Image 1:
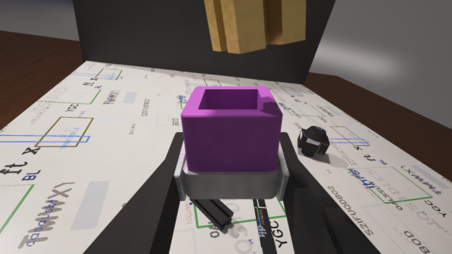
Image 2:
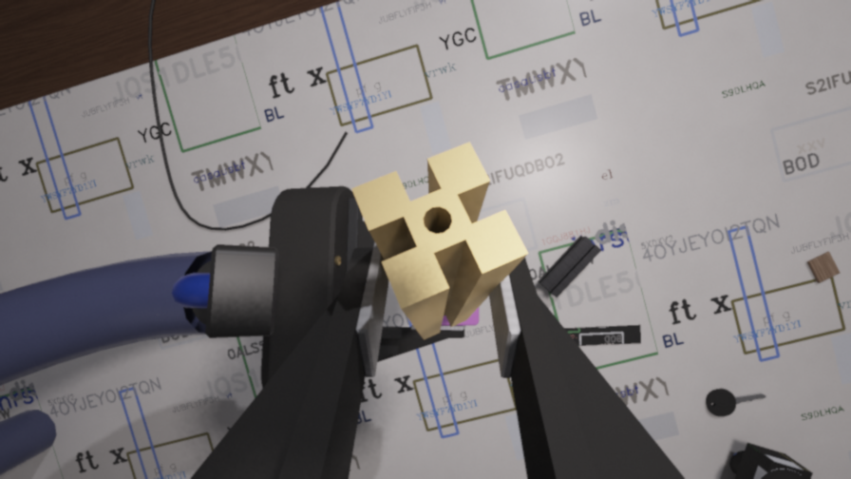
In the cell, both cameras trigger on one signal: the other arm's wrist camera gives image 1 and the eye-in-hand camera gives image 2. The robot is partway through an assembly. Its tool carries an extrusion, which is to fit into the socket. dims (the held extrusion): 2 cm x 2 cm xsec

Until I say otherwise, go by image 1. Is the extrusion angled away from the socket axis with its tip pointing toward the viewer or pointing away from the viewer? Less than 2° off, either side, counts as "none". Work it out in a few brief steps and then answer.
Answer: If it were straight, the extrusion would be seen about 84° from end-on
It's seen about 84° from end-on
Its back end leans 84 - 84 = 0°
Answer: none

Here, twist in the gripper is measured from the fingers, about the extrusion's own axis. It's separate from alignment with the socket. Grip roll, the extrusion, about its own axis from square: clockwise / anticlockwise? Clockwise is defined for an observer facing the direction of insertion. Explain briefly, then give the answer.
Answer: Across its tip, its midline runs from (224, 52) to (282, 39)
Square in the fingers, that would run from (222, 50) to (288, 40)
So it's rolled about 24° anticlockwise
Answer: anticlockwise

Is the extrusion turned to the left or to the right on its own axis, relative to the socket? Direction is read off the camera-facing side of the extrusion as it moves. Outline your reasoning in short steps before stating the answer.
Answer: Across its tip, its midline runs from (224, 52) to (282, 39)
Matched to the socket, that would run from (222, 50) to (288, 40)
So it's rolled about 24° to the right
Answer: right

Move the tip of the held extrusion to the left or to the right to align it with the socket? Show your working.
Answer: Tip at (255, 45), socket at (231, 98)
Gap along the axis ≈ 18.2 mm
Pushed straight in, it lands at (252, 102)
Its miss has a component of 20.5 px to the right
Scale that way ≈ 2.85 px/mm
Offset = 20.5 / 2.85 = 7.2 mm
Answer: left

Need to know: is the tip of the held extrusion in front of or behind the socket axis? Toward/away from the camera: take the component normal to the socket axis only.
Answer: in front

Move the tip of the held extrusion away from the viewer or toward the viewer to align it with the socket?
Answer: away

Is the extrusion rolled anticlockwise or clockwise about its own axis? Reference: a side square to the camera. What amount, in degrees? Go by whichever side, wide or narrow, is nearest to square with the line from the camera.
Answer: 29° anticlockwise

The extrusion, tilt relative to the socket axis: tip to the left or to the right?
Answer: right

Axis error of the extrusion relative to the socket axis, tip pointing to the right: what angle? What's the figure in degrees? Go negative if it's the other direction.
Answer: 9
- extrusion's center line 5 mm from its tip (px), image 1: (253, 27)
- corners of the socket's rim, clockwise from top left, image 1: (205, 89), (257, 89), (265, 109), (197, 109)
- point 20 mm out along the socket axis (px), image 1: (231, 37)
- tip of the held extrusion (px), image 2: (435, 308)
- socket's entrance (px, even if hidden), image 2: (446, 292)
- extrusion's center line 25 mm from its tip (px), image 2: (436, 300)
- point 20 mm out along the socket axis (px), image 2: (447, 292)
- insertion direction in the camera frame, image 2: [0.02, 0.14, 0.99]
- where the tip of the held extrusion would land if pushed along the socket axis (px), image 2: (436, 307)
